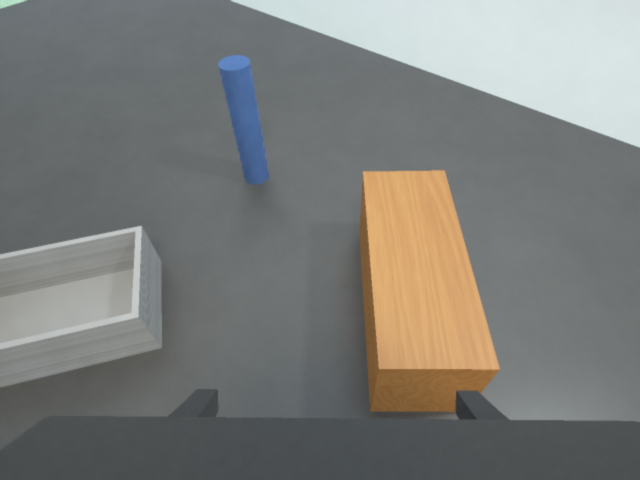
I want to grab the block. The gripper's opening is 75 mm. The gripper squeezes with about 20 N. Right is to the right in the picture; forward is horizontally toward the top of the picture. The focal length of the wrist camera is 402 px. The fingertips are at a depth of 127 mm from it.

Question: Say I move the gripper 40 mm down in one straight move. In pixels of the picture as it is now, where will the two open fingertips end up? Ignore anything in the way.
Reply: (241, 433) and (432, 435)

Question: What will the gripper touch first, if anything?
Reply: Nothing
